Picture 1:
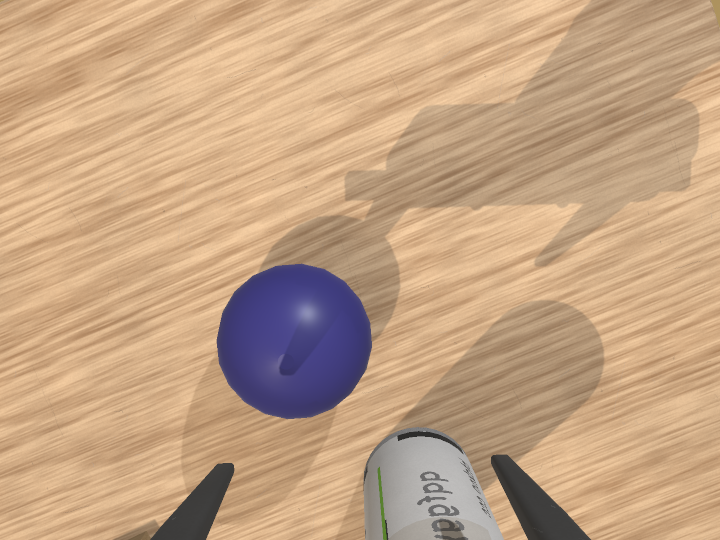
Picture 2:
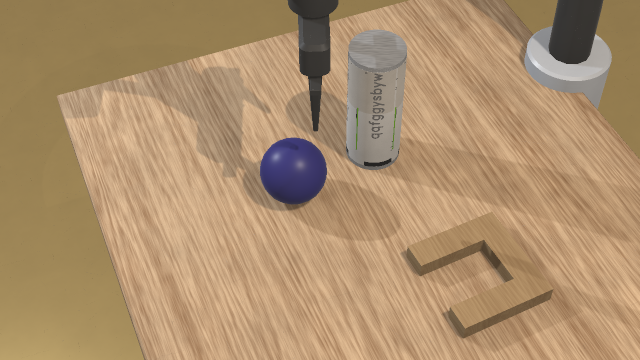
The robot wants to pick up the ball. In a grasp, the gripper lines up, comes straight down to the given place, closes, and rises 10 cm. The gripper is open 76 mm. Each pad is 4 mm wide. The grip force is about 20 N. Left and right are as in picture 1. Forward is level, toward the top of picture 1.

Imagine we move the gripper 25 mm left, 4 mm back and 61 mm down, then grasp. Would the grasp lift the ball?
No

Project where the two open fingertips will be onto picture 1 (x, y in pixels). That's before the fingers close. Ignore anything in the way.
(206, 407) and (393, 401)

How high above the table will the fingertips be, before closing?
39 mm
